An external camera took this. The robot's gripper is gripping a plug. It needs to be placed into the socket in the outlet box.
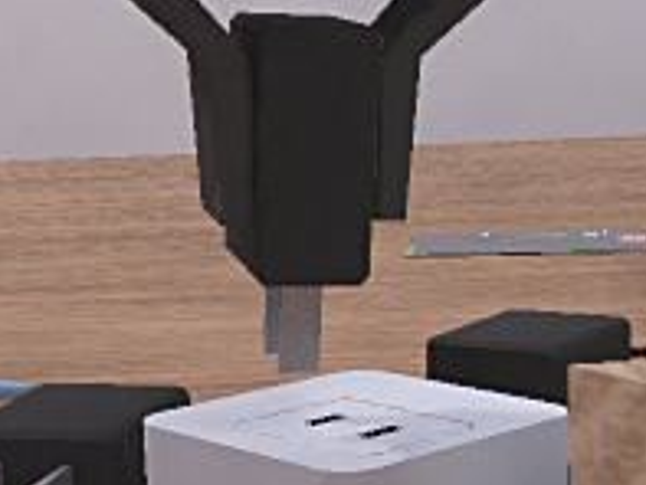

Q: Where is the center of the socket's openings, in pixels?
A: (352, 425)
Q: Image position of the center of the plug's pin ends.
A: (289, 363)
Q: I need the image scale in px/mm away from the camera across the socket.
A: 1.5
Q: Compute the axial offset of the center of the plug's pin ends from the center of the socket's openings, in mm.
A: 10 mm
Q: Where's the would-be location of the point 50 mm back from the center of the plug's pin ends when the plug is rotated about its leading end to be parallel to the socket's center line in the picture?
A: (275, 41)
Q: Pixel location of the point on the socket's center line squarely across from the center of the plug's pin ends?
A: (350, 364)
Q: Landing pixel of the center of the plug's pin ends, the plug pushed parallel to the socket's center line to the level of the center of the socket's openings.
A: (292, 424)
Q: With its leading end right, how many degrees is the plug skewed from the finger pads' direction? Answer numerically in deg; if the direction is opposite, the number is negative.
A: -2
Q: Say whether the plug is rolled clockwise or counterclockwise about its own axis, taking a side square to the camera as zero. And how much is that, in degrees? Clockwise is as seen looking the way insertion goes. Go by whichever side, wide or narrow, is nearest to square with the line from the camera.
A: Counterclockwise, 12°
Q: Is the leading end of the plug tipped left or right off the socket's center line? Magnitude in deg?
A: Left, 5°
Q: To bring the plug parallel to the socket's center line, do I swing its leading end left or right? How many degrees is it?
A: Right, 5°
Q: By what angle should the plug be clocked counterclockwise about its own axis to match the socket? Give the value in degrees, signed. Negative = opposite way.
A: 29
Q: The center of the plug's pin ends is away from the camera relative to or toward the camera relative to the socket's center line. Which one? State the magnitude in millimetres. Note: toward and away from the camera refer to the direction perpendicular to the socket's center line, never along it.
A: Away, 2 mm
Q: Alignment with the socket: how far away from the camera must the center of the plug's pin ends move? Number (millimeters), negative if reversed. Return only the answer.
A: -2
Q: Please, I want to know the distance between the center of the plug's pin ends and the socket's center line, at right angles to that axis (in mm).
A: 10 mm
